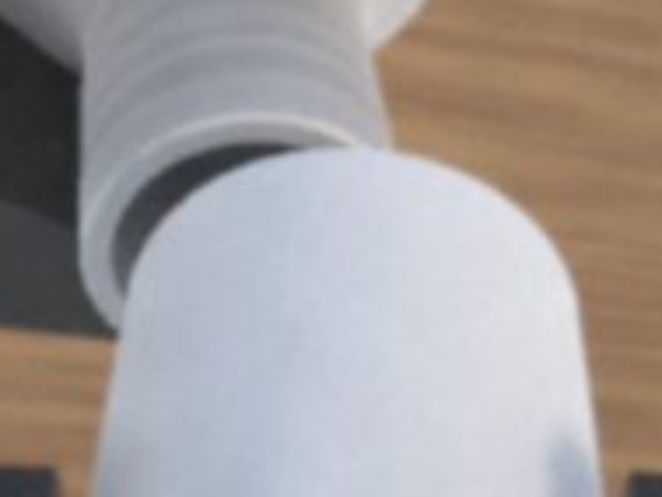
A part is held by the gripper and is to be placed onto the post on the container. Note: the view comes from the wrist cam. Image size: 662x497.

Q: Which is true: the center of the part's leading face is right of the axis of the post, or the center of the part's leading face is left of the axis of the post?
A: Right

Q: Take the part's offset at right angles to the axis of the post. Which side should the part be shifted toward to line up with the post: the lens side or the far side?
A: the lens side

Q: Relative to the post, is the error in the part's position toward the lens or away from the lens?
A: Away from the lens

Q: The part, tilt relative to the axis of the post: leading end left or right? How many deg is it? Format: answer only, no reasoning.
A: Right, 9°
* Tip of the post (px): (247, 249)
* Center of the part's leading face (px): (350, 325)
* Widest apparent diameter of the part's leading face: 448 px
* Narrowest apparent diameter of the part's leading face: 341 px
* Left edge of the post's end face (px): (82, 276)
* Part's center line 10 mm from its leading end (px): (346, 489)
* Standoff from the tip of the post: 5 mm
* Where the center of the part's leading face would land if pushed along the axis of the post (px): (338, 258)
